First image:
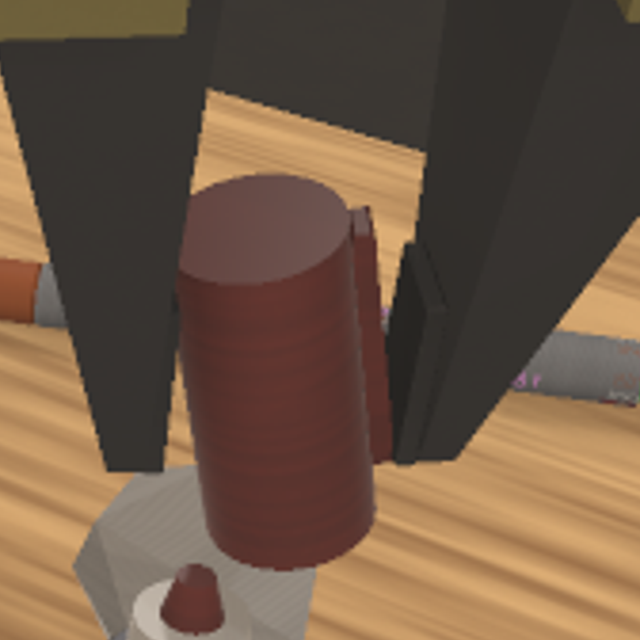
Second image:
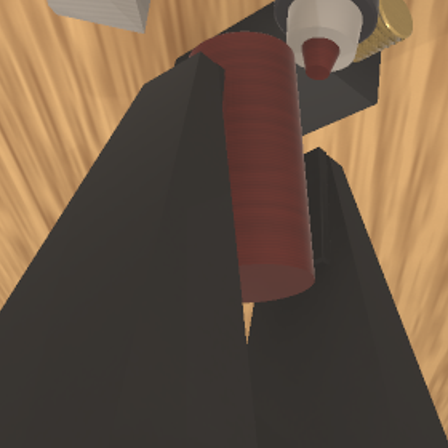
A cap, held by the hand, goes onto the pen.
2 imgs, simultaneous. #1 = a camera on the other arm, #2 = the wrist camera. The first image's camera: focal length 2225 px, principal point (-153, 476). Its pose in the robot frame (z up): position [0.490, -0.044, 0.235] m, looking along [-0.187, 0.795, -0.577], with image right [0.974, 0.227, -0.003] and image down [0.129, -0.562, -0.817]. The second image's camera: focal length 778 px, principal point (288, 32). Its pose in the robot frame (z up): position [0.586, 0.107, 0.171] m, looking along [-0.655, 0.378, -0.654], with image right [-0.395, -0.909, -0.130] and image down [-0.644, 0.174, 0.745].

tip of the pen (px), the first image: (196, 575)
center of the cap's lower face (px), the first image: (290, 513)
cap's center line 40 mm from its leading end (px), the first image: (255, 232)
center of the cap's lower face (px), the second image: (241, 60)
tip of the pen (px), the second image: (317, 72)
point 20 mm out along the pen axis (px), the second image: (305, 164)
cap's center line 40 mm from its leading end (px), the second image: (251, 280)
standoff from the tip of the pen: 2.4 mm
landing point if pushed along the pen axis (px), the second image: (243, 50)
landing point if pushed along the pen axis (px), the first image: (287, 530)
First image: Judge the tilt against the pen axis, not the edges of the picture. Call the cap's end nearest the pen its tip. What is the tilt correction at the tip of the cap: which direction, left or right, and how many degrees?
Left, 11.0°
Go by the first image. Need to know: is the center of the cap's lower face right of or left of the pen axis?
right
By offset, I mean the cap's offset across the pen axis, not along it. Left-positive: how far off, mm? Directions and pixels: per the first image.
-9.6 mm
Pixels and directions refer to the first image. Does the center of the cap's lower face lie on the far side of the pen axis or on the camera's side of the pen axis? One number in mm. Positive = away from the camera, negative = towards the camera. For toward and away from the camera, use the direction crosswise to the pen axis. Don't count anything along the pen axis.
10.9
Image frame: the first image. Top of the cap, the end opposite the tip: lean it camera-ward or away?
Away
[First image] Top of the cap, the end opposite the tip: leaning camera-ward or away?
Camera-ward
